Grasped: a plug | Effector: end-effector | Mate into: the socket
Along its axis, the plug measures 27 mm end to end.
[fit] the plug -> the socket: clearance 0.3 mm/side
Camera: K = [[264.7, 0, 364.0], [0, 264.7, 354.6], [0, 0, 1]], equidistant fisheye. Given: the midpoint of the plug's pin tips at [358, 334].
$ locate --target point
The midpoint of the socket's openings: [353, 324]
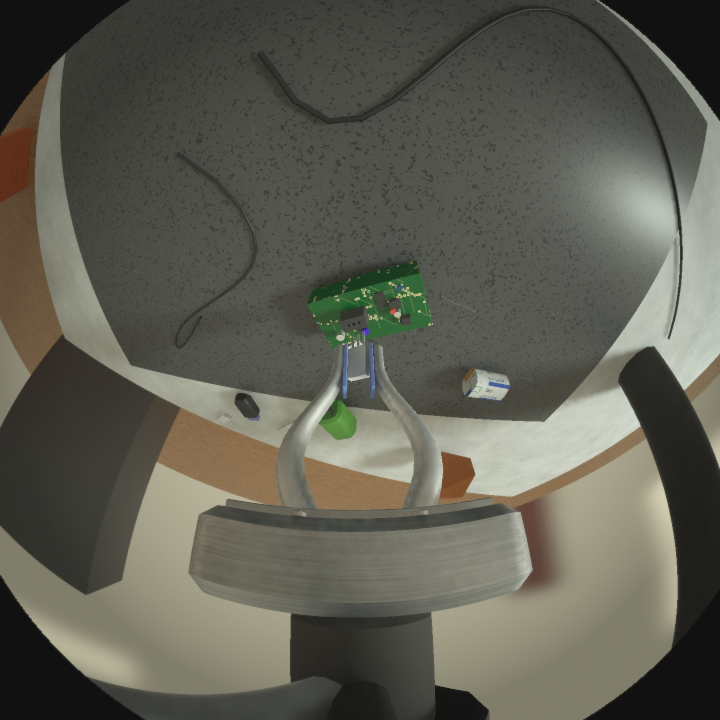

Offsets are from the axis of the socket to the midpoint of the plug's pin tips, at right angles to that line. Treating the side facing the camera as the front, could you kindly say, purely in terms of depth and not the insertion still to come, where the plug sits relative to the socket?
In front of it
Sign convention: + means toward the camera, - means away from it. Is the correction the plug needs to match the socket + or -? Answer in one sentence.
The correction is -.
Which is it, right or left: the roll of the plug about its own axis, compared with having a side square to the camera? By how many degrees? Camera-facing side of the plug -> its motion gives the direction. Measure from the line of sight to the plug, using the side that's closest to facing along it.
Left, 31°
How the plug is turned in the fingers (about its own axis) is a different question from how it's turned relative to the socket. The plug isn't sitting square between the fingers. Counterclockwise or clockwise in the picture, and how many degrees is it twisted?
Counterclockwise, 31°
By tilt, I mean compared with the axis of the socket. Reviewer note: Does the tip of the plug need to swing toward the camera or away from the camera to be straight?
The tip needs to swing 17° away from the camera.
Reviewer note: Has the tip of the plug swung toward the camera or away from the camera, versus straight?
The tip has swung 17° toward the camera.
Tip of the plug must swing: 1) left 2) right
2
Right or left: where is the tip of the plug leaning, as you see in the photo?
left
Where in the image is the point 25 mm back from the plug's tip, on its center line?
[358, 374]
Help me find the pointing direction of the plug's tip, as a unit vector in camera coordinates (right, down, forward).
[-0.01, -0.88, 0.48]
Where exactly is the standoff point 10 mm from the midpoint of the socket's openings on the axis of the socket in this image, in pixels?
[352, 334]
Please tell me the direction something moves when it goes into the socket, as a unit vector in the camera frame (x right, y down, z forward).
[0.05, -0.70, 0.72]
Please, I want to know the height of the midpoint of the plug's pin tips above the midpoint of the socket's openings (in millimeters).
11.2 mm
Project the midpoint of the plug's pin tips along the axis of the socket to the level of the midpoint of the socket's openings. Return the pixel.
[359, 322]
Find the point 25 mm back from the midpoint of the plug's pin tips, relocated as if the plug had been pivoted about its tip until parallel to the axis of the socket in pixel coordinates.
[354, 366]
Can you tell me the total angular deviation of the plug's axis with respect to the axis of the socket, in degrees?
18°
